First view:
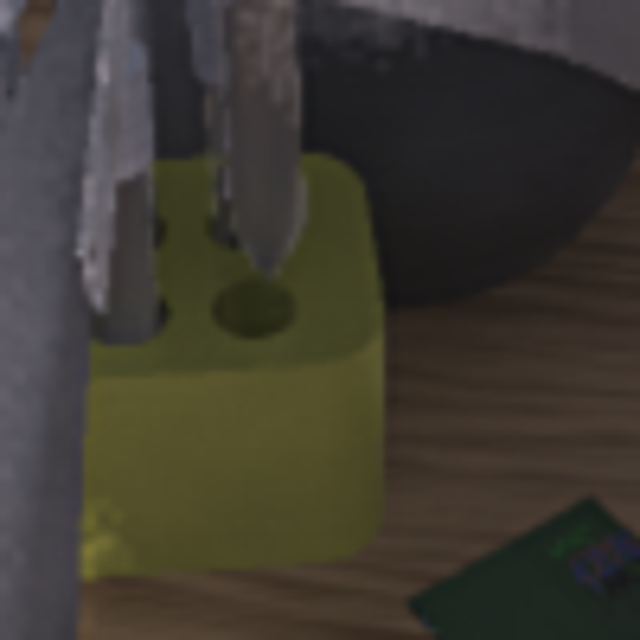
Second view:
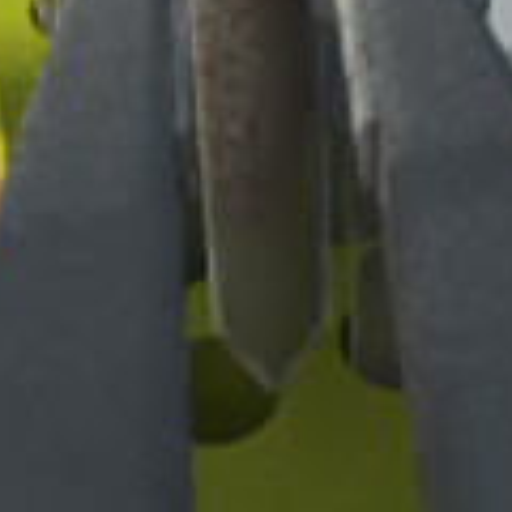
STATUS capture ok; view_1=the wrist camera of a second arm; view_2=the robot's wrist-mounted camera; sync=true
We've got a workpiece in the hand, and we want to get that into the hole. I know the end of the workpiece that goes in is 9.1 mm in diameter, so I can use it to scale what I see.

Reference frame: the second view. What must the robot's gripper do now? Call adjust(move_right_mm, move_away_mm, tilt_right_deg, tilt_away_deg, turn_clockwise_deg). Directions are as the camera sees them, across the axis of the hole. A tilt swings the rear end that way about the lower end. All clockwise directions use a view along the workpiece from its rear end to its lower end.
adjust(-4.9, 1.2, 0, 0, 0)
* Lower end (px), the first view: (269, 271)
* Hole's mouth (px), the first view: (254, 308)
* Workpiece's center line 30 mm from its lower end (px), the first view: (260, 83)
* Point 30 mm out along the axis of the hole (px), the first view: (243, 121)
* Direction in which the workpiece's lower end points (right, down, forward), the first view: [-0.03, 0.83, 0.56]
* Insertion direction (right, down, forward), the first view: [-0.03, 0.83, 0.56]
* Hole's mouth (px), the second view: (215, 388)
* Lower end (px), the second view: (275, 381)
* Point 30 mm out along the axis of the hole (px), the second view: (194, 126)
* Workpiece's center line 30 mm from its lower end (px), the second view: (262, 114)
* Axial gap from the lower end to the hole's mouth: 1.9 mm
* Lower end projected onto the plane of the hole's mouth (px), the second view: (276, 396)
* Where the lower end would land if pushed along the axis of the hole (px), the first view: (270, 283)
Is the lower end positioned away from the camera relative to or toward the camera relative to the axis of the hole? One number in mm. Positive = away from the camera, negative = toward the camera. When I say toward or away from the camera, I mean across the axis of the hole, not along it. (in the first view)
4.5
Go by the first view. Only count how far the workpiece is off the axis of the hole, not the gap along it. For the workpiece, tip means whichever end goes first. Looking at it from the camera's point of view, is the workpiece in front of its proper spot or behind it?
behind
